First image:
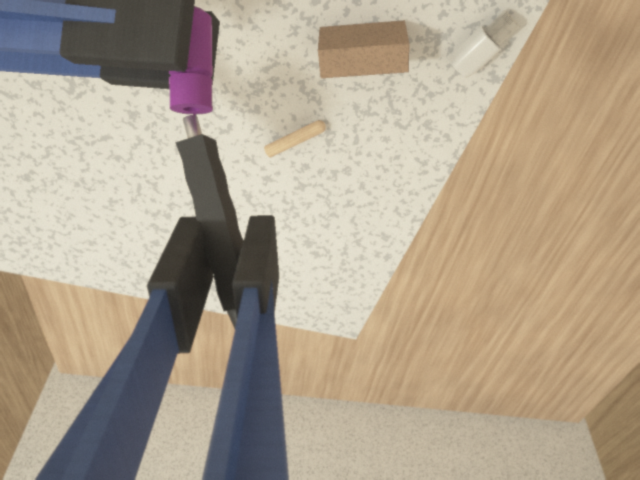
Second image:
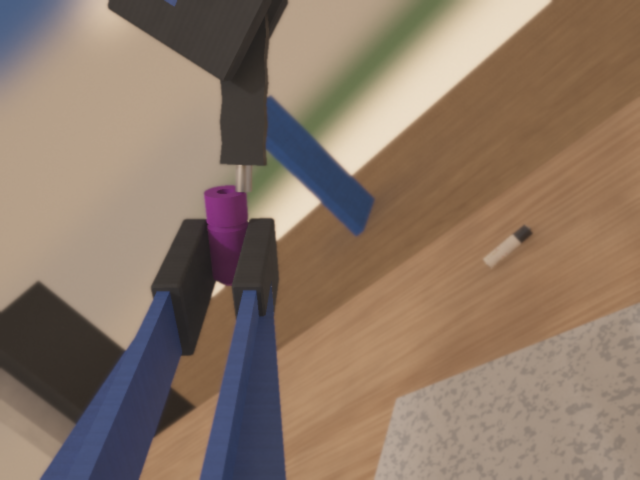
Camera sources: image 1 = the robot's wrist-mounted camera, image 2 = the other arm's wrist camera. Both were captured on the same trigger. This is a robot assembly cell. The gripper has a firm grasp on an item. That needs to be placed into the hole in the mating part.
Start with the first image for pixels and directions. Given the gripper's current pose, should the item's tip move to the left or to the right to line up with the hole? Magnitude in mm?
right, 0.4 mm
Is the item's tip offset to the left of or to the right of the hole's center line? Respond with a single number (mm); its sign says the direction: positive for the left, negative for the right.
+0.4
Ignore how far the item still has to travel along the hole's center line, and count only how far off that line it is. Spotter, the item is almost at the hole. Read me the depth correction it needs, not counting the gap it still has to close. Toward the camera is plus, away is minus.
+5.5 mm
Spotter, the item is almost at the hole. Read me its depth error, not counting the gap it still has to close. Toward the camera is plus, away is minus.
-5.5 mm
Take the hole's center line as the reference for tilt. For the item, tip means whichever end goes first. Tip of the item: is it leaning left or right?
Left.
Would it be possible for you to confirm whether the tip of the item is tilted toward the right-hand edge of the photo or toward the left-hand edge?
It is tilted toward the left-hand edge.
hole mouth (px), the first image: [191, 109]
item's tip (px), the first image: [189, 117]
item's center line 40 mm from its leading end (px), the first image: [231, 268]
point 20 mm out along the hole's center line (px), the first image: [192, 190]
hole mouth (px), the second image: [225, 191]
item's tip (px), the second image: [243, 191]
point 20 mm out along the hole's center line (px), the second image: [217, 107]
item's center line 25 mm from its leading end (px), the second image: [244, 83]
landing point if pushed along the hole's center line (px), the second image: [243, 194]
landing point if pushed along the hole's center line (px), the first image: [189, 114]
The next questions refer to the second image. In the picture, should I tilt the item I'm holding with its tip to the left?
No
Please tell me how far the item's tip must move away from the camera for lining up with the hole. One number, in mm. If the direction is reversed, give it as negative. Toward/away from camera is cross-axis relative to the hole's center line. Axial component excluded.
+3.3
